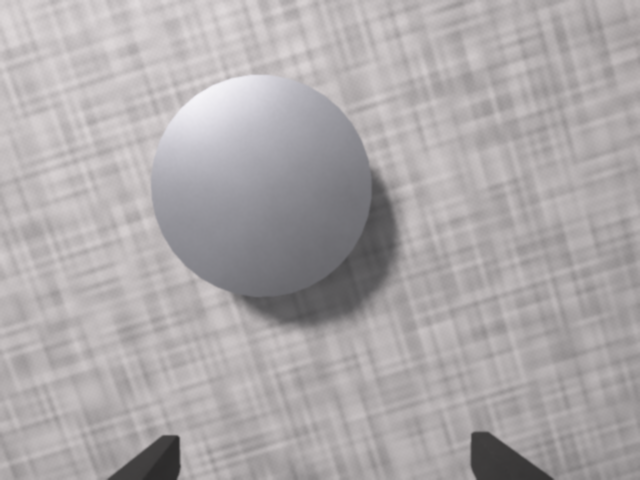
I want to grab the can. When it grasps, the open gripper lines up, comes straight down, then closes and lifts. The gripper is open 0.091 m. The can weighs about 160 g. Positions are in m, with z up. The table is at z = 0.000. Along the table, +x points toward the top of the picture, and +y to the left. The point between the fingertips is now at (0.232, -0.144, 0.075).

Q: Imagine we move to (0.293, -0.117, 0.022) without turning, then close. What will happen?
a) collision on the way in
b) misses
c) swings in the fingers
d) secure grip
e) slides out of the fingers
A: d

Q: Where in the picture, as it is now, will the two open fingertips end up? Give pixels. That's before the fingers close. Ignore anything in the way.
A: (148, 243) and (367, 241)

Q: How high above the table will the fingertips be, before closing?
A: 0.022 m

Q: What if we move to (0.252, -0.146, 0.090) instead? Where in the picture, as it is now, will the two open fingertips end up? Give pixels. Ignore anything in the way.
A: (169, 408) and (496, 405)
